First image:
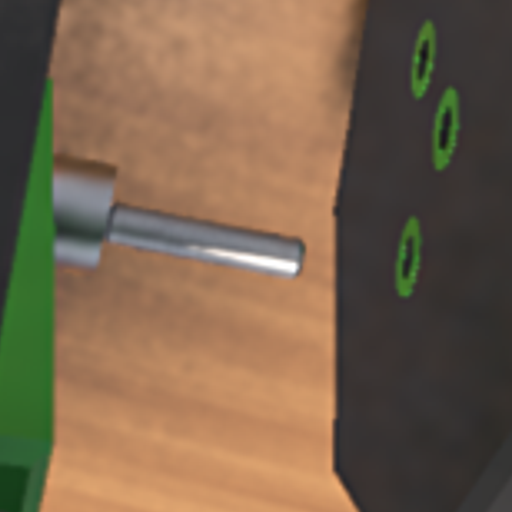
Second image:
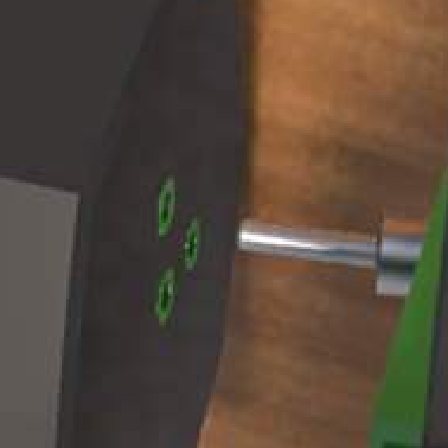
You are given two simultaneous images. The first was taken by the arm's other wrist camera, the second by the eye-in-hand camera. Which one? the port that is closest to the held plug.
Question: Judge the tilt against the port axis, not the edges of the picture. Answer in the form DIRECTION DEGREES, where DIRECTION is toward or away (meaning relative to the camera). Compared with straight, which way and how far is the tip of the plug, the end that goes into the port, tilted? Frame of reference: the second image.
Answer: toward 5
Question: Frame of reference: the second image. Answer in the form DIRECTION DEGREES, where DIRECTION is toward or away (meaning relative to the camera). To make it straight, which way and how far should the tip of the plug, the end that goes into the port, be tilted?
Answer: away 5
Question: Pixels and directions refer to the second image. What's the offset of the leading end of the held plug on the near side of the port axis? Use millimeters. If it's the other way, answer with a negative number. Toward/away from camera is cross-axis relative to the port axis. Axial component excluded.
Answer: 2.5
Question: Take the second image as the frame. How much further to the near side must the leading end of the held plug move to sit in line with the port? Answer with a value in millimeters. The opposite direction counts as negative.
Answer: -2.5
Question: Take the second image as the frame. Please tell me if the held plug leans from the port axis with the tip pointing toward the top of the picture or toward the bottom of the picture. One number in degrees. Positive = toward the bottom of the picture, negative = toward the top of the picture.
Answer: 2
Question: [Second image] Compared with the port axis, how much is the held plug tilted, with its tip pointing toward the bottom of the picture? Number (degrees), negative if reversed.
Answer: 2
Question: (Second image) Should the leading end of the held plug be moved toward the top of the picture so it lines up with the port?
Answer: yes
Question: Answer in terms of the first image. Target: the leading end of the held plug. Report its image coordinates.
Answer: (302,259)
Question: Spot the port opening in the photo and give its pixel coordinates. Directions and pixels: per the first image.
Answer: (408,257)
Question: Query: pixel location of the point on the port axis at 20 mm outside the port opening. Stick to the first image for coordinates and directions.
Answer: (196,229)
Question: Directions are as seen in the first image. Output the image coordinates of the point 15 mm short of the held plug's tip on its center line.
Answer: (138,228)
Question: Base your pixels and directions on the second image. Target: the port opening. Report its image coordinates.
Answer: (166,206)
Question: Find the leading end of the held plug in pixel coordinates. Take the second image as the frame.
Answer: (238,233)
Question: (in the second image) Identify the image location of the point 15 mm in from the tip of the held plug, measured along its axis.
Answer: (356,249)
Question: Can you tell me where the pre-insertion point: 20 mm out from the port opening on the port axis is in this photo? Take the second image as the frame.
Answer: (317,234)
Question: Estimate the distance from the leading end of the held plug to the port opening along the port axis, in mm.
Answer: 10.4
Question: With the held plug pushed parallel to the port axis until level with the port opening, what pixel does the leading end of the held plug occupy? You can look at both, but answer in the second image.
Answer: (160,218)
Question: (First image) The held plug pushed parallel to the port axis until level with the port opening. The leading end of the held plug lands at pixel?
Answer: (413,273)
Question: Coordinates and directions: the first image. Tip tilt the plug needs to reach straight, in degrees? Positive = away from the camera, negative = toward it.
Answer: +4°
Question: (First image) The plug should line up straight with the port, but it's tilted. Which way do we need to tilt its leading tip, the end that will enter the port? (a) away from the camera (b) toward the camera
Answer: a
